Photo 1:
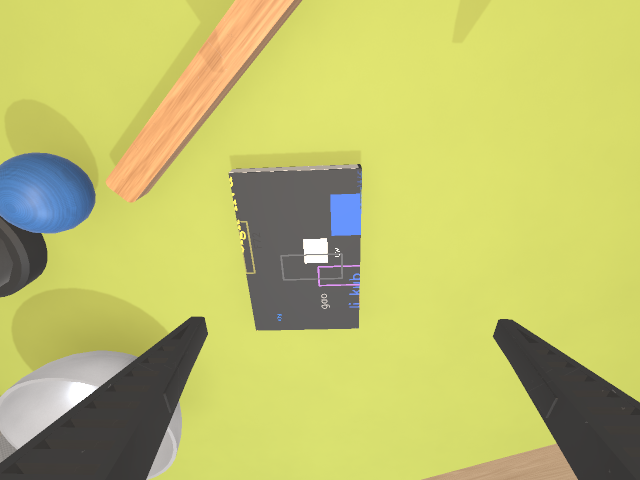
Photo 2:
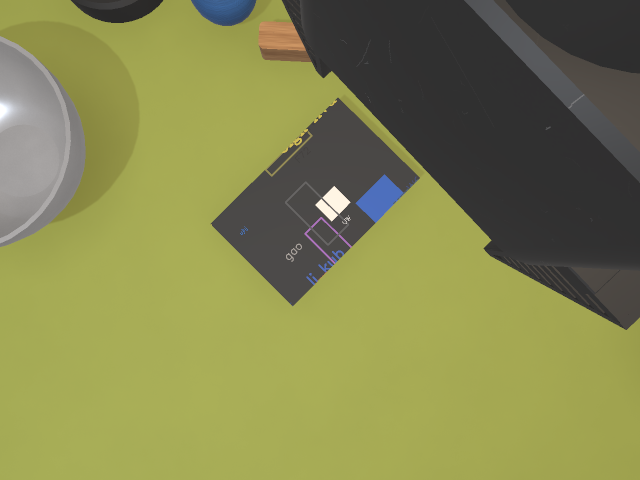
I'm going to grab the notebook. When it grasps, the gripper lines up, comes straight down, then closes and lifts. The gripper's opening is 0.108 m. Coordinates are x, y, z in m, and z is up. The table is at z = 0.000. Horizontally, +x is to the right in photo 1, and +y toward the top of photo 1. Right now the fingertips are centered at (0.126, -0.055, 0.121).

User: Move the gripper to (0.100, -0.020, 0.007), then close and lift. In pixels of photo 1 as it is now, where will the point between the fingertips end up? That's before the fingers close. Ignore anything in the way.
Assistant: (299, 161)

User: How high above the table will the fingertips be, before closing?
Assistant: 0.007 m

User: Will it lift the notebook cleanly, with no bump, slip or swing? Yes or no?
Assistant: No

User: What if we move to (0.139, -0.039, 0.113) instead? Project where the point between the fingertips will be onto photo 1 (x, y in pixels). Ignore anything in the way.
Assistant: (384, 278)

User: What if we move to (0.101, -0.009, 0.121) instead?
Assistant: (274, 210)

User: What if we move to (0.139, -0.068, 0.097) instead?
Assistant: (372, 311)

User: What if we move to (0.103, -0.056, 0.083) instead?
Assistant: (297, 272)
